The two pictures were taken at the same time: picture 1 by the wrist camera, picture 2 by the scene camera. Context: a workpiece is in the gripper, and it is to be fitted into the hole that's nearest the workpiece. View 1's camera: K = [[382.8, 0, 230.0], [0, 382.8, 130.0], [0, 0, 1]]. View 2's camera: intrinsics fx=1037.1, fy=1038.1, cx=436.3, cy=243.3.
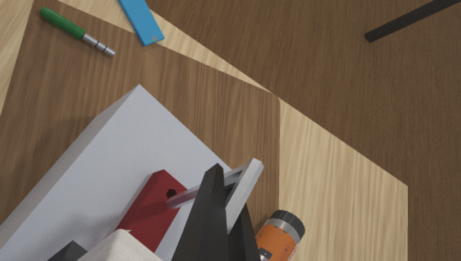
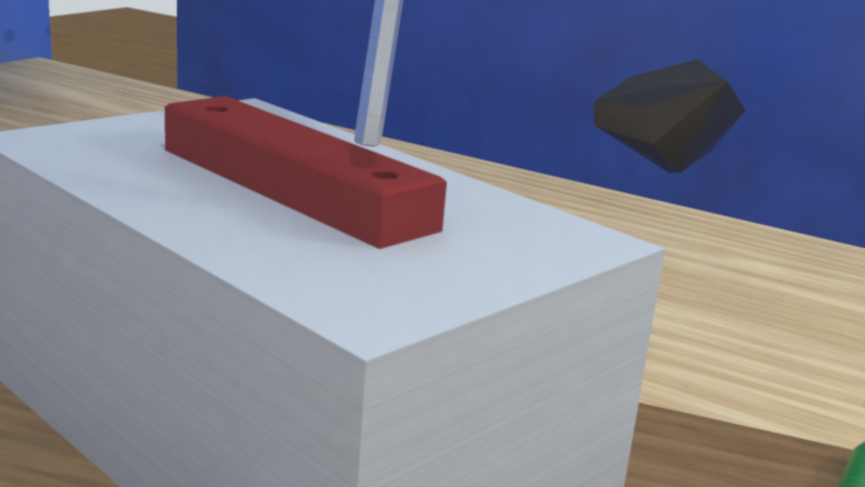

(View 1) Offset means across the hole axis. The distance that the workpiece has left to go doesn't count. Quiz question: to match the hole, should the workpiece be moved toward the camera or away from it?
Away from it
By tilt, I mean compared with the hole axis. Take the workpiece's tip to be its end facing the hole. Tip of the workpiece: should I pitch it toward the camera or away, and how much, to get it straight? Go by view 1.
Toward, 6°
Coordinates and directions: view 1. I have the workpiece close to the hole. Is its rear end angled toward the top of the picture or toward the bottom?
Top
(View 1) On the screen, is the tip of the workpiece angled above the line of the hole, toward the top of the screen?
No
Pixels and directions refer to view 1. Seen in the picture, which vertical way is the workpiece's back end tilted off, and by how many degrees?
Up, 5°
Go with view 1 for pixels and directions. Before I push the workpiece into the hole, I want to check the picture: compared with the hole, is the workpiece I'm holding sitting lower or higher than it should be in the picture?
lower
